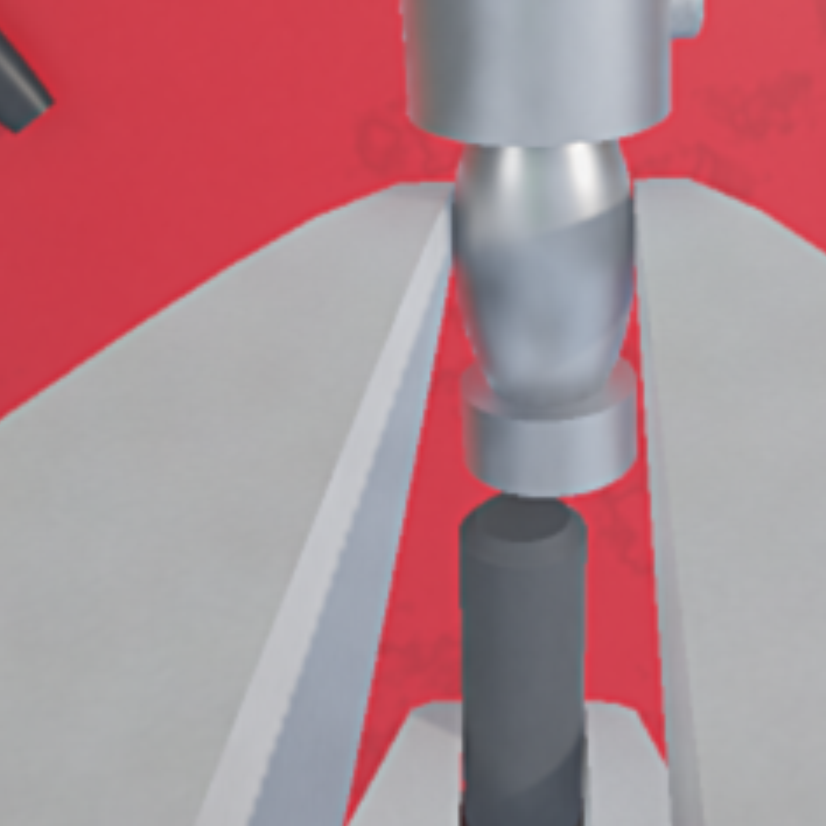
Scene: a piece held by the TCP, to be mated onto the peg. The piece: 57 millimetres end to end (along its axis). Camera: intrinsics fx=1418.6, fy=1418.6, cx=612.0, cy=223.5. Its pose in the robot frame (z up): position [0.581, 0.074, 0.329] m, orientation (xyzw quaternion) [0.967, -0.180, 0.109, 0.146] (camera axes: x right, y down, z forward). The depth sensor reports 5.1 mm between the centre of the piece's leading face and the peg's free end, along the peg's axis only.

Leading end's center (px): (550, 453)
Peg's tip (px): (523, 515)
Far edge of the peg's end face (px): (523, 489)
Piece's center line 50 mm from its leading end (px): (537, 26)
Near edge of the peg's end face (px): (522, 542)
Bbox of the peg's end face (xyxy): [475, 489, 570, 542]
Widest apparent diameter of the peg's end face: 95 px
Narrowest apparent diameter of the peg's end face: 53 px
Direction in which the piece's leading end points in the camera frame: [0.01, 0.94, 0.35]
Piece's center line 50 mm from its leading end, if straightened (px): (553, 29)
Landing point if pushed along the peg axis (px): (550, 491)
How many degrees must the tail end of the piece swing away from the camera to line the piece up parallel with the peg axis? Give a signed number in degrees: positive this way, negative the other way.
-1
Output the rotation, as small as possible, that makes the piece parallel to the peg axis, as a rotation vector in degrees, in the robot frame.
[2, 0, -2]
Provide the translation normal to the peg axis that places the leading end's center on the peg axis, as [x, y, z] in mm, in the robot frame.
[-4.1, 0.8, 4.1]
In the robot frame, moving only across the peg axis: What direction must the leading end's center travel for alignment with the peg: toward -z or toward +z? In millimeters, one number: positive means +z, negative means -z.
4.1
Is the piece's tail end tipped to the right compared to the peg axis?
No
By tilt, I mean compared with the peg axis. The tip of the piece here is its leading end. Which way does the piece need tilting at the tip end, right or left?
Left
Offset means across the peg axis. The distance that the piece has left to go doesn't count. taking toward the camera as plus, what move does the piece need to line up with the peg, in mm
+5.0 mm
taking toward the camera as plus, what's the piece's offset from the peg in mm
-5.0 mm
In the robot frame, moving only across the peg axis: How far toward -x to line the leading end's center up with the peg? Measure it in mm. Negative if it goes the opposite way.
4.1
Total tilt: 2°
